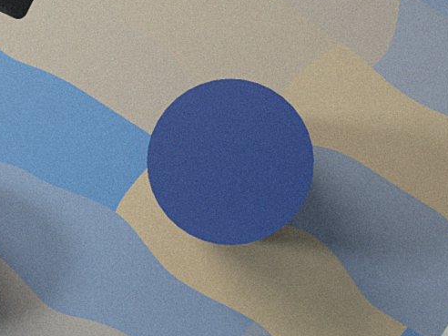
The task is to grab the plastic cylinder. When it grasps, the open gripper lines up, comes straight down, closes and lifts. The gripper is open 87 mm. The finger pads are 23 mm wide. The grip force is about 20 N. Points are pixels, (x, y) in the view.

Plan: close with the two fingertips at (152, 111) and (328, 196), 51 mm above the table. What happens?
It's held firmly, and lifts cleanly.
